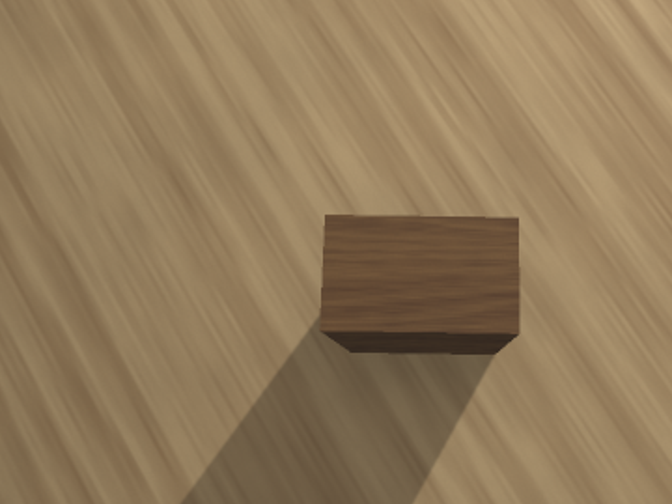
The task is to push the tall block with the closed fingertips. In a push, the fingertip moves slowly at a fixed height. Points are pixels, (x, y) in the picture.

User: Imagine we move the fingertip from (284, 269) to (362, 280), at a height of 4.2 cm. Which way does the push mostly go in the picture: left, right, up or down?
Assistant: right

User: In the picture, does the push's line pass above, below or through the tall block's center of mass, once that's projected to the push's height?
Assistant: Through it

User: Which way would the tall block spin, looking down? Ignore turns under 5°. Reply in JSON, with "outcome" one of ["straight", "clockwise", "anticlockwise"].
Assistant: {"outcome": "straight"}
